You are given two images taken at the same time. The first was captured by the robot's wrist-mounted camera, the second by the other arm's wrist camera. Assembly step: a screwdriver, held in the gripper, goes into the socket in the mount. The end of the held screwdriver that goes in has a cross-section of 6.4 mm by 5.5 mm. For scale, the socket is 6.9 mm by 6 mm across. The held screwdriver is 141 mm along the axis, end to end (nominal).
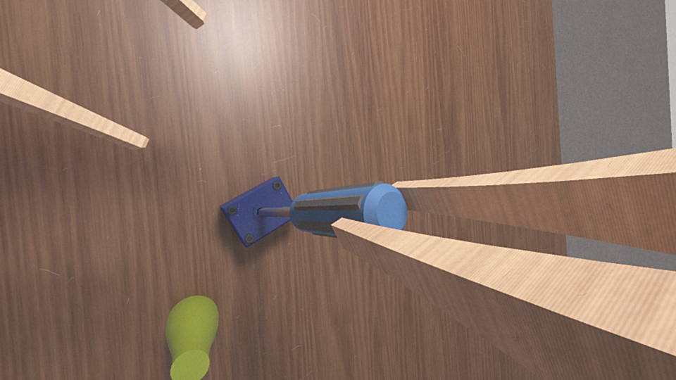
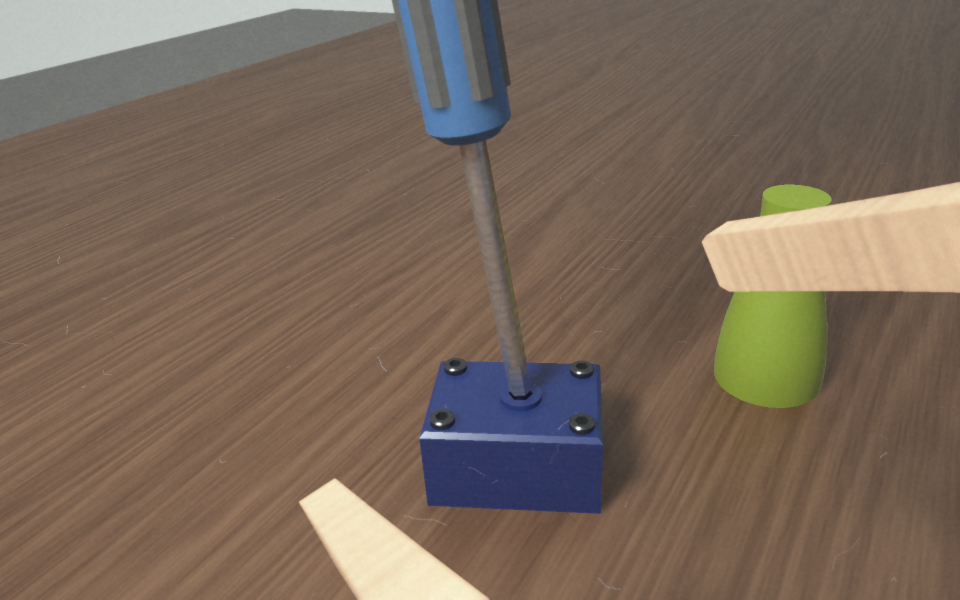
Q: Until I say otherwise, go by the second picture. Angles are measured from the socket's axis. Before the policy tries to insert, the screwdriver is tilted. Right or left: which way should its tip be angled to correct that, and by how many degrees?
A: Left, 7 degrees

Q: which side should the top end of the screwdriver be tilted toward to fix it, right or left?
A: right
